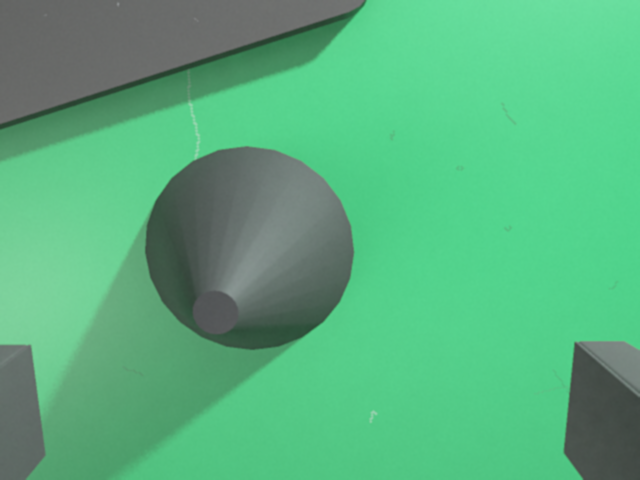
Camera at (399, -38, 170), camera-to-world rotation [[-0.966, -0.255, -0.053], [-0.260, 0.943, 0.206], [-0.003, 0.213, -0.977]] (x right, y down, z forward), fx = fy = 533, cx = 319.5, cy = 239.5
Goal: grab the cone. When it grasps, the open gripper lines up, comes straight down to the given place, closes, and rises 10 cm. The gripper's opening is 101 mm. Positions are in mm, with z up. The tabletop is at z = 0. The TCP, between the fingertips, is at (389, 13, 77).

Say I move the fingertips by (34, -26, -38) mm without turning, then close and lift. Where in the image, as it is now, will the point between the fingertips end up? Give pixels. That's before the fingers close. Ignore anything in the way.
(201, 196)

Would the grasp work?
No.

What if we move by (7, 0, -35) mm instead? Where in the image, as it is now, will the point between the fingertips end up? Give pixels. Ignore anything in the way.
(279, 322)

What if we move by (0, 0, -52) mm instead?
(309, 307)

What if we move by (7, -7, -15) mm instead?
(282, 327)

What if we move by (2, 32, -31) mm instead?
(267, 445)

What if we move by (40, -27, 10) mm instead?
(100, 221)

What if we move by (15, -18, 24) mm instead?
(229, 344)
